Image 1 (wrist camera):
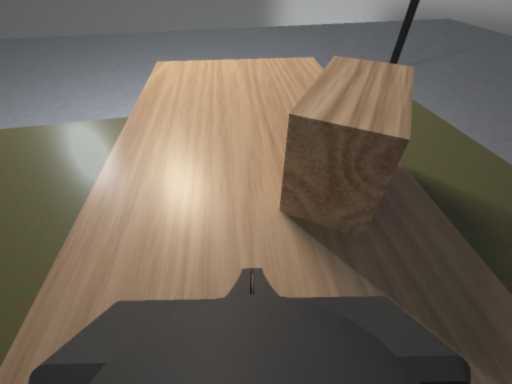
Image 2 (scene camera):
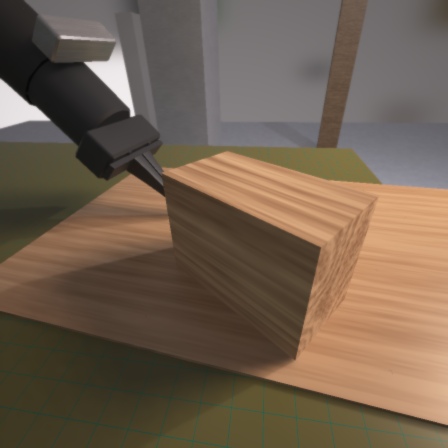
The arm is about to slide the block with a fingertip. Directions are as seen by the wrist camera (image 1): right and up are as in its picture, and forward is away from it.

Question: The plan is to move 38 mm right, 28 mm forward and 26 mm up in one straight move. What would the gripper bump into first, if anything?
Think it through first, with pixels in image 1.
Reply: Path of the gripper's tip: (252, 272) to (305, 224)
Height above the table: 8 mm to 8 mm
Nothing is in the way.
Answer: Nothing
